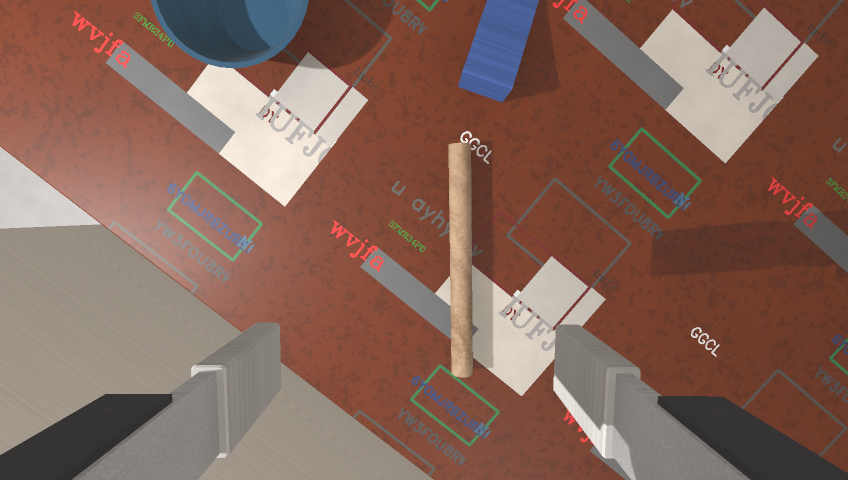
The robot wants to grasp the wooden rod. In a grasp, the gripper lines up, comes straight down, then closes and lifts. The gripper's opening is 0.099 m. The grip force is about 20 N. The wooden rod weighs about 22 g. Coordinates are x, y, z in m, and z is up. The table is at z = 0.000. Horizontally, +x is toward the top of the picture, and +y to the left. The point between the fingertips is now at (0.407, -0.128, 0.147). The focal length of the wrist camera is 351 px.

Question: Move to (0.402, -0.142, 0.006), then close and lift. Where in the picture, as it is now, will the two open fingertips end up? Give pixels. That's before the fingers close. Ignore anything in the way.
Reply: (372, 286) and (502, 287)

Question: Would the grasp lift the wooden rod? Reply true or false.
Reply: true

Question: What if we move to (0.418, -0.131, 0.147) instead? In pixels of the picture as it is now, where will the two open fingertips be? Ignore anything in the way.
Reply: (286, 327) and (560, 329)

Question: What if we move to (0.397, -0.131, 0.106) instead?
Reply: (320, 342) and (526, 343)

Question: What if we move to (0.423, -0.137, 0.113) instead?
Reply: (329, 291) and (547, 292)

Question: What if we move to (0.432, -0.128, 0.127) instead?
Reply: (297, 278) and (538, 280)
